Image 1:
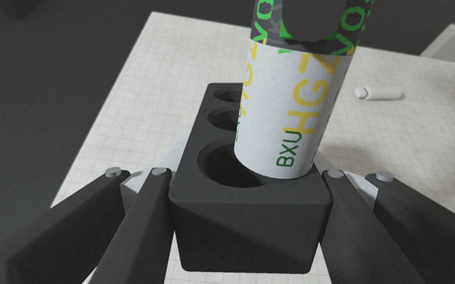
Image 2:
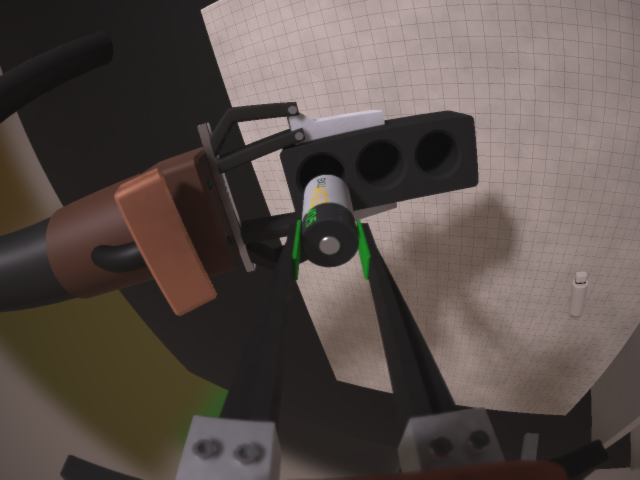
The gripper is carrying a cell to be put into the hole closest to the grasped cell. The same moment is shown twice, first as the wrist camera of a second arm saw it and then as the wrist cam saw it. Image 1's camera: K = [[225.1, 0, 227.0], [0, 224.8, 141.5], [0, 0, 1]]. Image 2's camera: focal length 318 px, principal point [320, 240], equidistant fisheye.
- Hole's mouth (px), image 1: [241, 157]
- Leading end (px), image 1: [272, 154]
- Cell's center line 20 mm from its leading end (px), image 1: [286, 97]
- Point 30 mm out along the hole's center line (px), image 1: [244, 66]
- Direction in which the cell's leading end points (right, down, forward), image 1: [-0.10, 0.85, 0.52]
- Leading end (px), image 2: [326, 195]
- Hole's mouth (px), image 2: [322, 178]
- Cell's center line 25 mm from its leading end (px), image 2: [328, 216]
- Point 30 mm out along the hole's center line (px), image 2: [323, 195]
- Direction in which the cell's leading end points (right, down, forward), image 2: [-0.01, -0.55, 0.83]
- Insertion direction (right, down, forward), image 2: [0.00, -0.45, 0.89]
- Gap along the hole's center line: 1.5 mm
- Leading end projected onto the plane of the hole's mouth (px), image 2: [326, 194]
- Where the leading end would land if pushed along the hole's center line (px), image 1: [271, 157]
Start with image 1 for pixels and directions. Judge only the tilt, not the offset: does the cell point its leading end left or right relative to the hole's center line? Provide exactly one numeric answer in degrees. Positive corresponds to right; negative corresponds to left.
-6
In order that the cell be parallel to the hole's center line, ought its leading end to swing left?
No
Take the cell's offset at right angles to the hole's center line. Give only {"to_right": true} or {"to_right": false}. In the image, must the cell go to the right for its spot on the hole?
{"to_right": false}
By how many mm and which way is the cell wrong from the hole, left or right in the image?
10.1 mm right
